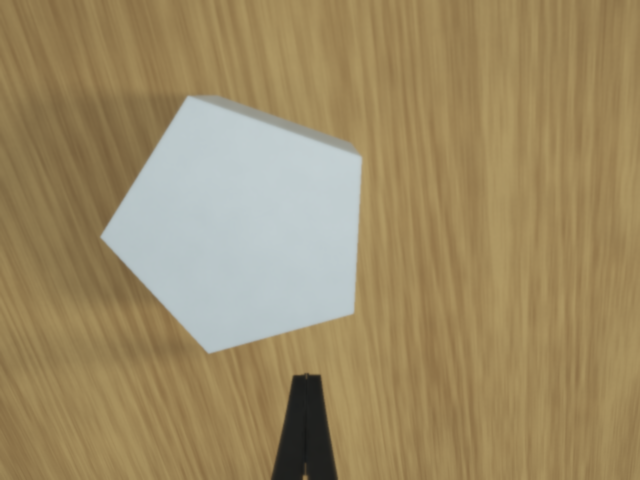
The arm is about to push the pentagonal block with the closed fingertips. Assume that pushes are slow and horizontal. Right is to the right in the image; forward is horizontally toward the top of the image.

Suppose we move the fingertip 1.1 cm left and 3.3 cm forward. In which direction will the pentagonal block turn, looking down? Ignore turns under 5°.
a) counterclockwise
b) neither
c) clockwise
b

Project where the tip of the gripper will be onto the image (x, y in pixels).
[269, 290]

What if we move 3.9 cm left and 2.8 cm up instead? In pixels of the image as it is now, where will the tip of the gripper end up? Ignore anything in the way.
[157, 450]

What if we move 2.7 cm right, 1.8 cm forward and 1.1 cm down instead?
[385, 314]

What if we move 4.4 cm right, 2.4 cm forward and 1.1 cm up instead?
[460, 332]

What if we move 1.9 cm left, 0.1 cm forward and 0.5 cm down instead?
[251, 370]
